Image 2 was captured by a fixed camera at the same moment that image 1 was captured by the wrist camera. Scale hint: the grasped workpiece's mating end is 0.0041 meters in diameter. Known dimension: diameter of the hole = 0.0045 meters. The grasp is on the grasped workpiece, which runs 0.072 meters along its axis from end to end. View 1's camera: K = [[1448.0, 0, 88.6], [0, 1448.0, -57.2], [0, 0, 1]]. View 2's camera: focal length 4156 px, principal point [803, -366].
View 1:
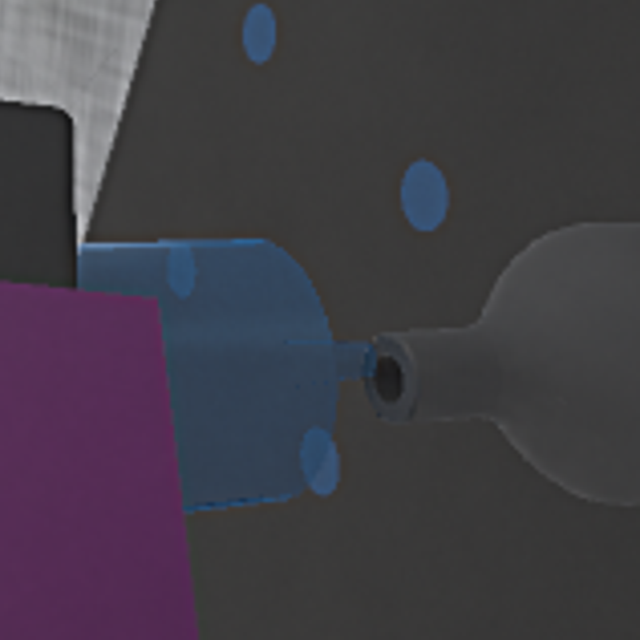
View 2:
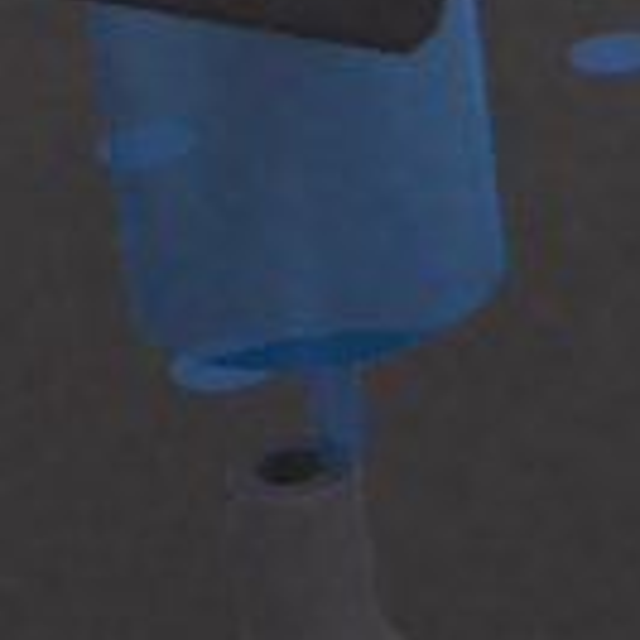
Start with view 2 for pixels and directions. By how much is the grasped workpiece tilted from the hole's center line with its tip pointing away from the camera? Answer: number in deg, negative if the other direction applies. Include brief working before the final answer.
Tip at [341, 450]
20 mm back along its center line: [304, 170]
If it were straight, that would be at [304, 170]
The difference has a component of 0.0 px away from the camera
At about 6.87 px/mm, that's 0.0 / 6.87 = 0.0 mm
Its back end leans asin(0.0 / 20) = 0° that way
Final answer: 0
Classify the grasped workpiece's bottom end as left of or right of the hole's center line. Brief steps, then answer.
Tip at [341, 450], hole at [291, 466]
Gap along the axis ≈ 0.2 mm
Pushed straight in, it lands at [341, 452]
Its miss has a component of 51.9 px right
Scale that way ≈ 15.72 px/mm
Offset = 51.9 / 15.72 = 3.3 mm
Final answer: Right
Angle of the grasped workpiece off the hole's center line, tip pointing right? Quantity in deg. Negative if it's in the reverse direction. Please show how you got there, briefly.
Tip at [341, 450]
20 mm back along its center line: [304, 170]
If it were straight, that would be at [304, 170]
The difference has a component of 0.0 px left
At about 16.06 px/mm, that's 0.0 / 16.06 = 0.0 mm
Its back end leans asin(0.0 / 20) = 0° that way
Final answer: 0
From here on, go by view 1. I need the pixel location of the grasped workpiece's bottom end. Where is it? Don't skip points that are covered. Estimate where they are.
[366, 359]
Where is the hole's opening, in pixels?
[388, 379]
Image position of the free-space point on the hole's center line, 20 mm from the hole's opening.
[211, 393]
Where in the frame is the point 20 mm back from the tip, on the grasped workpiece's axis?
[192, 372]
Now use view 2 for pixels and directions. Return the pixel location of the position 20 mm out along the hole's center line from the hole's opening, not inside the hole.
[252, 186]
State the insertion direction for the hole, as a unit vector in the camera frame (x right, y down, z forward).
[0.08, 0.94, 0.32]
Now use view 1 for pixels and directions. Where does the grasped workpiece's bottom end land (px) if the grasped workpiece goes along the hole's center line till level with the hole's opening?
[367, 358]
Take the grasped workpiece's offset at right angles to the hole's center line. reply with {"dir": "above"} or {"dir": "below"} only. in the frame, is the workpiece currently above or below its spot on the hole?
{"dir": "above"}
